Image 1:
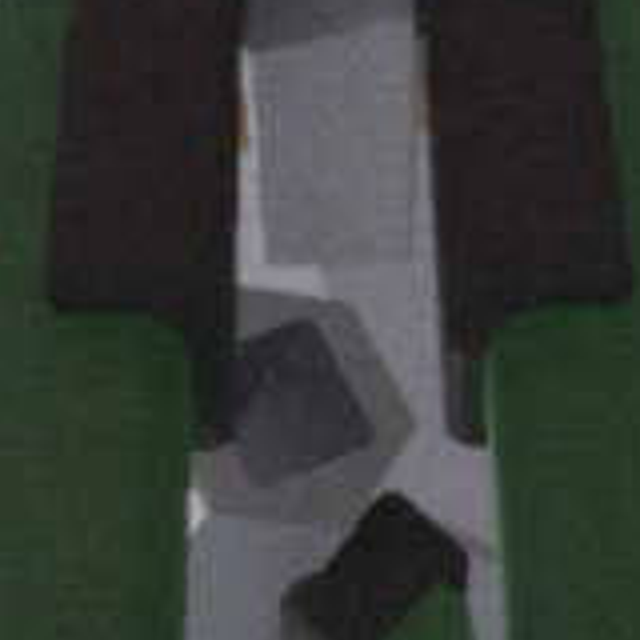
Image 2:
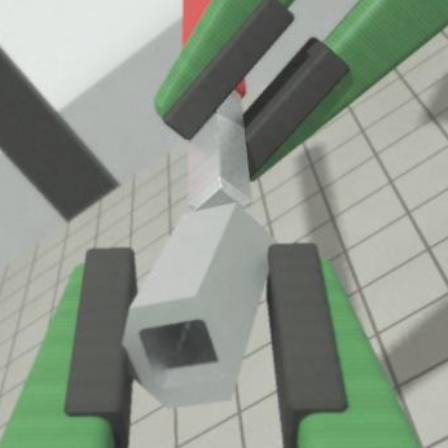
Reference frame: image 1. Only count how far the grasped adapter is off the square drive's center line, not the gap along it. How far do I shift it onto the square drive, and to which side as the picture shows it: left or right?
2.6 mm to the right
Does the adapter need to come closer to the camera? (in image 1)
No.
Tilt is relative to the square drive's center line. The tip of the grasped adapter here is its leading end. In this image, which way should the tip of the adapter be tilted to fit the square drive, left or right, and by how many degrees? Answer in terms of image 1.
Left, 18 degrees
